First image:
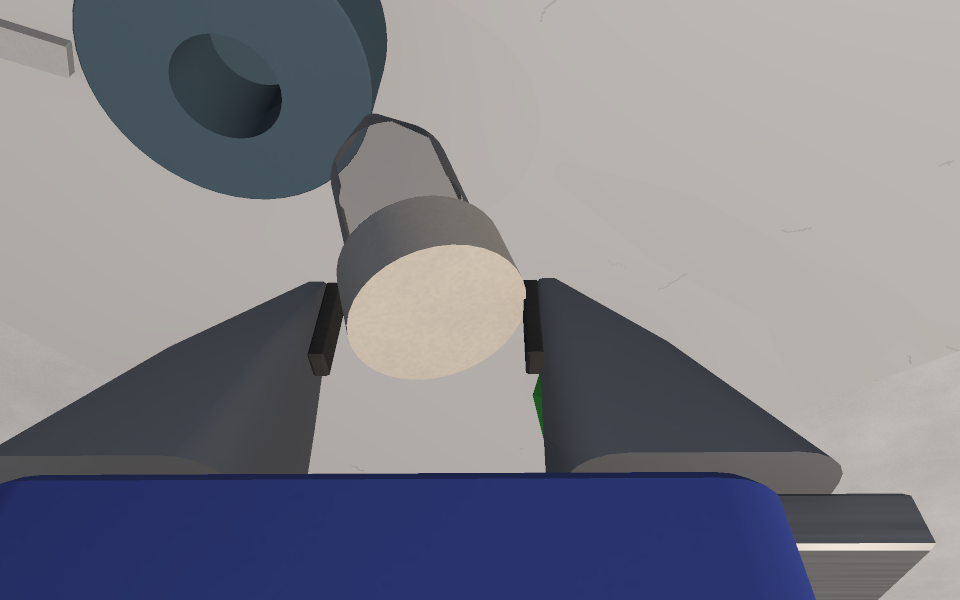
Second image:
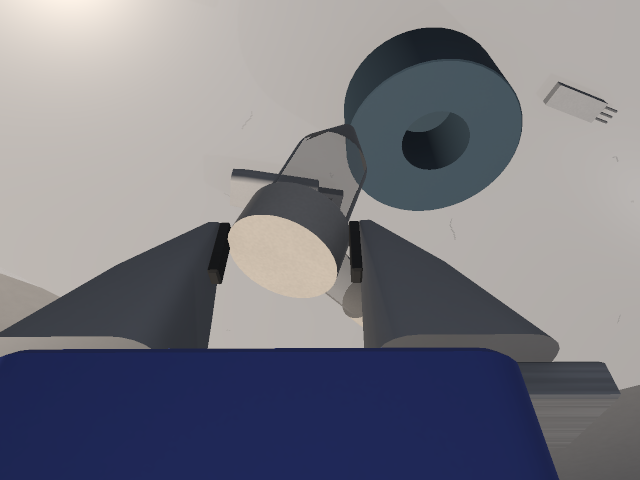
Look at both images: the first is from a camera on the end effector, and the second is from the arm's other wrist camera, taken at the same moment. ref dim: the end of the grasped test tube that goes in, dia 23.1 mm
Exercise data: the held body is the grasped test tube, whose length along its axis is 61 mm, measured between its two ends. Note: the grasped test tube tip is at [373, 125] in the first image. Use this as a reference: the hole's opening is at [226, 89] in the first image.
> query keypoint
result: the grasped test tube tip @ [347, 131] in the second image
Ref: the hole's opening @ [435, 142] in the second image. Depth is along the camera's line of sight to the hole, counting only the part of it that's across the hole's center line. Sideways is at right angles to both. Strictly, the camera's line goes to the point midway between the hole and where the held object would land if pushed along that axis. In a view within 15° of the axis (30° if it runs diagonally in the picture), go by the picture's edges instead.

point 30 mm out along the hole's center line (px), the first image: [177, 164]
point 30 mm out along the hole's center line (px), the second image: [453, 195]
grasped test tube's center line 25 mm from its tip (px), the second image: [325, 173]
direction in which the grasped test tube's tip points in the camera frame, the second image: [0.30, -0.67, 0.68]
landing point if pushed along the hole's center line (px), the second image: [346, 125]
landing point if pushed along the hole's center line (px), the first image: [375, 116]
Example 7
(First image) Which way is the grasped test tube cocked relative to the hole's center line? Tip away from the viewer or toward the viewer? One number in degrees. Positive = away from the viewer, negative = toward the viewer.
9
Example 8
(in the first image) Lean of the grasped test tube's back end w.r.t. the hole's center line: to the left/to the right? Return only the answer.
right
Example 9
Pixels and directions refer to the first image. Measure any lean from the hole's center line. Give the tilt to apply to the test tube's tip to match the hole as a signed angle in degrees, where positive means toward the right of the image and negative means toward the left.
+14°
